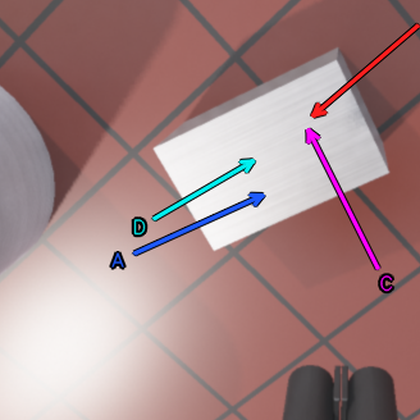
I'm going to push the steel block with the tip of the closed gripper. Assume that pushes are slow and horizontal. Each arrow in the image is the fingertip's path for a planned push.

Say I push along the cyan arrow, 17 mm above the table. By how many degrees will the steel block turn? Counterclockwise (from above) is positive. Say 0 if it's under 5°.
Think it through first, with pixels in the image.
The push goes from (154, 218) to (252, 161).
In the image, it goes mostly right.
The center of mass is at (278, 145).
The push's line passes through the center of mass.
Pushing right, through the center of mass, slides it with almost no turn.
Answer: 0
